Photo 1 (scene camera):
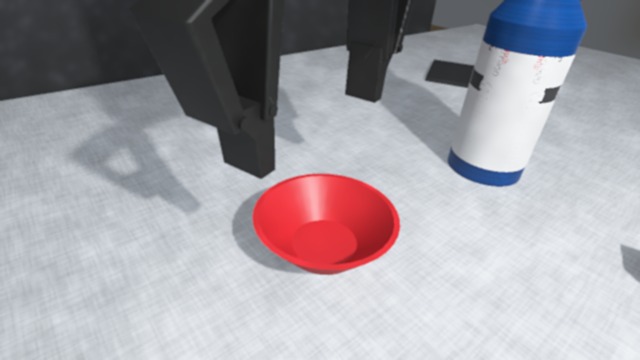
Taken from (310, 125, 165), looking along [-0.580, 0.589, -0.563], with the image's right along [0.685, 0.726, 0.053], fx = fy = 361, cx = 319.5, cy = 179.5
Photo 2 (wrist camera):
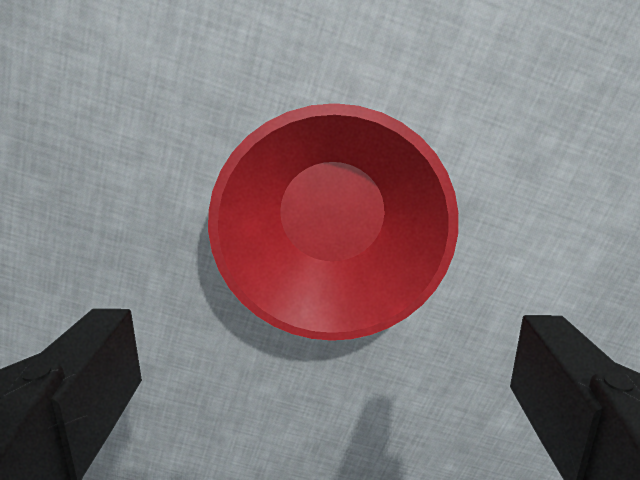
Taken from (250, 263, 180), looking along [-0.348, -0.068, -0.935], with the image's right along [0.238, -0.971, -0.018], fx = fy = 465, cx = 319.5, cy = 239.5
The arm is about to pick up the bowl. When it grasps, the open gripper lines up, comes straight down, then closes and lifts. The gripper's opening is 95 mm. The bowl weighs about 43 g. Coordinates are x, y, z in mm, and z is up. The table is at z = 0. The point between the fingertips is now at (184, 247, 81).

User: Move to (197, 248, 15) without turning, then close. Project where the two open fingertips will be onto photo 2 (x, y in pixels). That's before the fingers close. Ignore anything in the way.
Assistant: (206, 217) and (461, 221)

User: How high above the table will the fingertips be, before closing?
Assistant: 15 mm

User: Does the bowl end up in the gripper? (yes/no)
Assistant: yes
